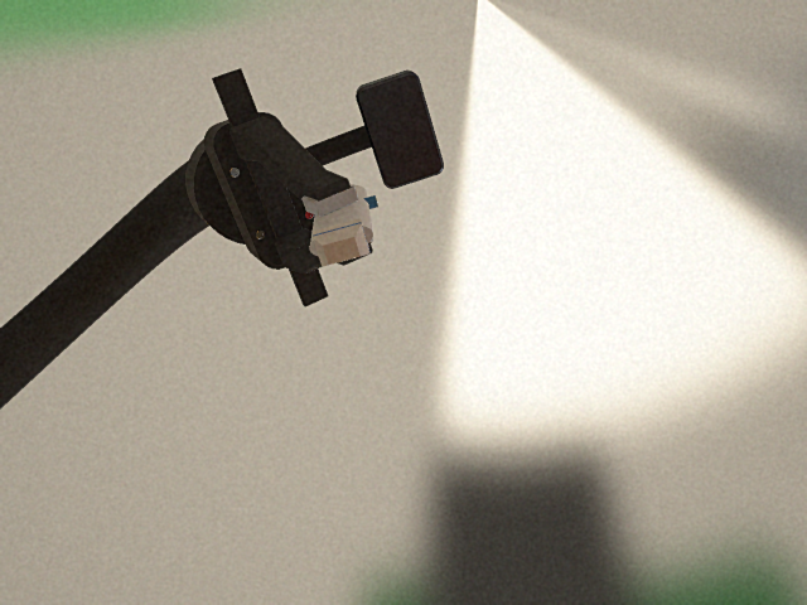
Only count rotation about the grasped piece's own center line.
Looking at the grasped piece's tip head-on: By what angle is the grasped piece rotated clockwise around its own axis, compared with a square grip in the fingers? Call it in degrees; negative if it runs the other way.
3
